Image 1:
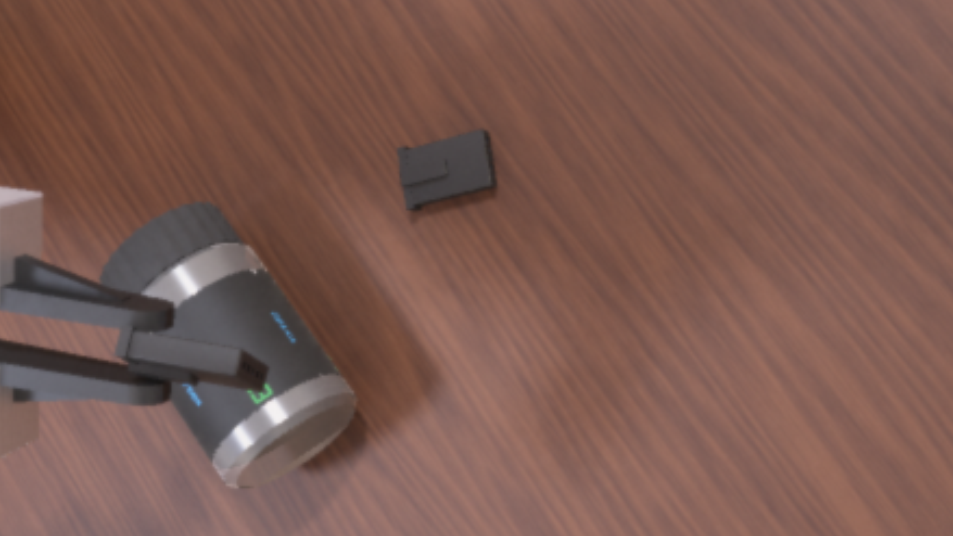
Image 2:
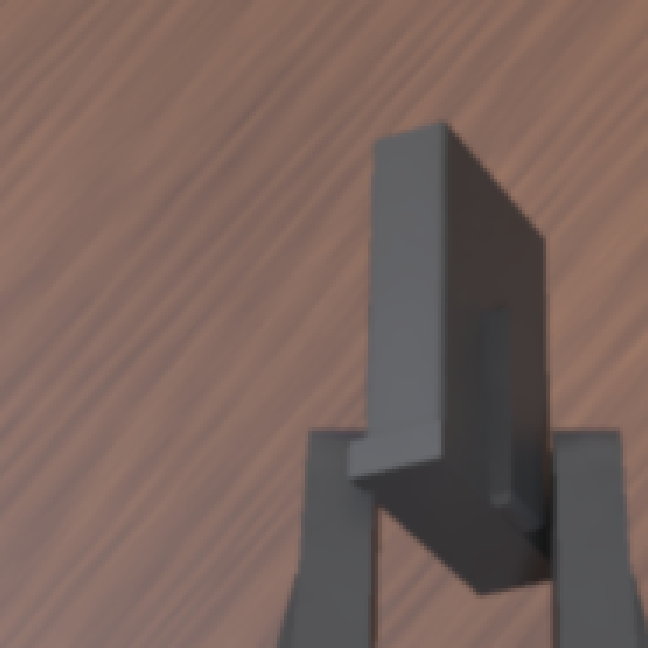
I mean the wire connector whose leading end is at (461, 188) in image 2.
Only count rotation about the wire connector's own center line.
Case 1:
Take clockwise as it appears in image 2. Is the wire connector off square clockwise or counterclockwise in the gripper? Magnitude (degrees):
Counterclockwise, 26°
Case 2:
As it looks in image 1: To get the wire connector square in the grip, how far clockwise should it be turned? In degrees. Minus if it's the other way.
-26
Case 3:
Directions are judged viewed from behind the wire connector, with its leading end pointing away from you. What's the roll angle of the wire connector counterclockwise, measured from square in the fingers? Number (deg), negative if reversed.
26
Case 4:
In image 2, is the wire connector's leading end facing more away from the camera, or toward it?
Away
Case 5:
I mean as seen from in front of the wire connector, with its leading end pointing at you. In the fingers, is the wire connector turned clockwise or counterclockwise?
Clockwise
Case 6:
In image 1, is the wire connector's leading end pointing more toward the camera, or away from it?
Toward
